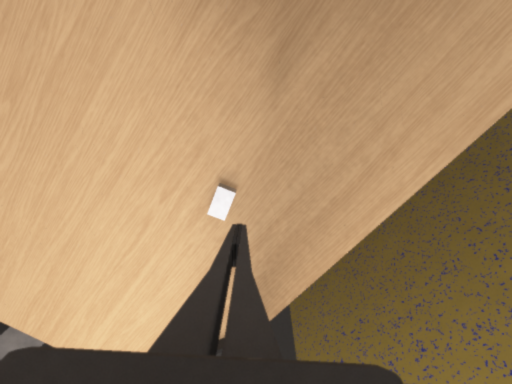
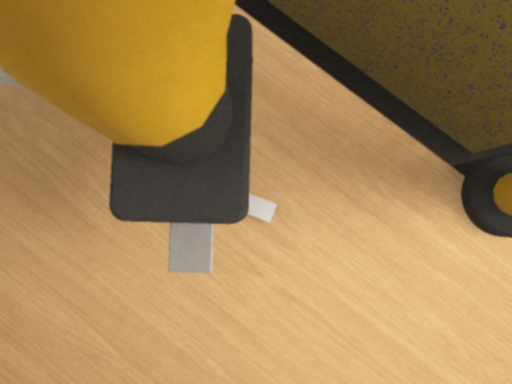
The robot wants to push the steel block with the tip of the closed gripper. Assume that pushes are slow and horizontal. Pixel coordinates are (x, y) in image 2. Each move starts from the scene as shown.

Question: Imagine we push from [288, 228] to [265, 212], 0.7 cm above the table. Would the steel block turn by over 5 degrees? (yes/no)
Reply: no

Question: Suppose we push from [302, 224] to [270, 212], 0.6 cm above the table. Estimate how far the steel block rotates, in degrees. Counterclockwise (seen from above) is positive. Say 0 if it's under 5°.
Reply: 0

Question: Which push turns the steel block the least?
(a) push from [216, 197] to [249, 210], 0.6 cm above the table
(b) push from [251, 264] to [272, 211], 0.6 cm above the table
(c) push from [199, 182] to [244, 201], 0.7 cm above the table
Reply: (c)
